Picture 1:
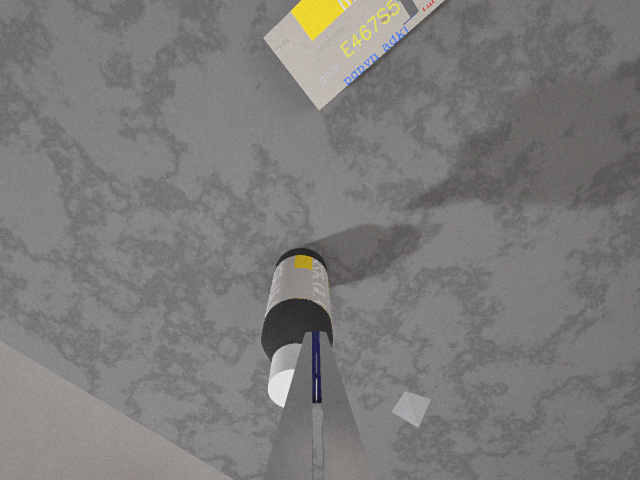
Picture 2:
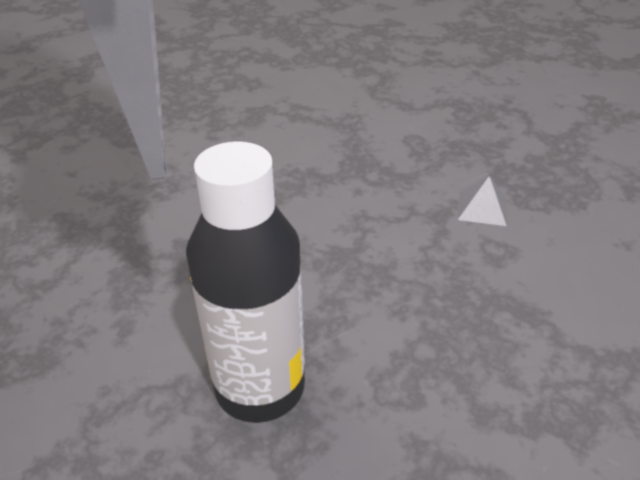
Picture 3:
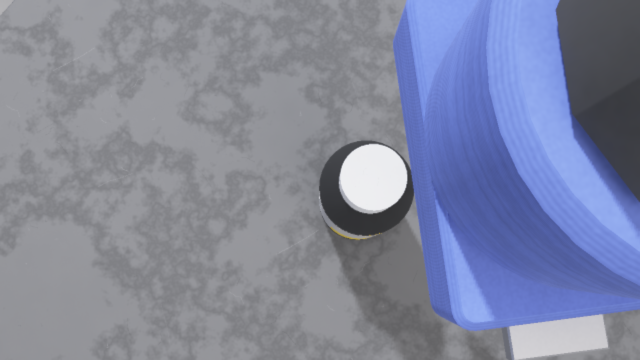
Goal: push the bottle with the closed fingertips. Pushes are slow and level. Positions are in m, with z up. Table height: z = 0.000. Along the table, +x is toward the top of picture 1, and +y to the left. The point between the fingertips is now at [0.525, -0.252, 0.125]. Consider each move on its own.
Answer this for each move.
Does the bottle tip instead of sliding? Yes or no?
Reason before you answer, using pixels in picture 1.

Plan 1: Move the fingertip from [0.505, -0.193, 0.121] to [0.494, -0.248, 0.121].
Center of mass: [299, 308]
Path: [210, 360] to [308, 373]
The push is 0.121 m up, and the edge of the base is 0.023 m past the center of mass.
Tipping takes table friction over about 0.2, and most tables have more.
Answer: Yes

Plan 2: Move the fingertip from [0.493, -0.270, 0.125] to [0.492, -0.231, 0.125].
Center of mass: [299, 308]
Path: [348, 380] to [279, 383]
The push is 0.125 m up, and the edge of the base is 0.023 m past the center of mass.
Tipping takes table friction over about 0.2, and most tables have more.
Answer: Yes
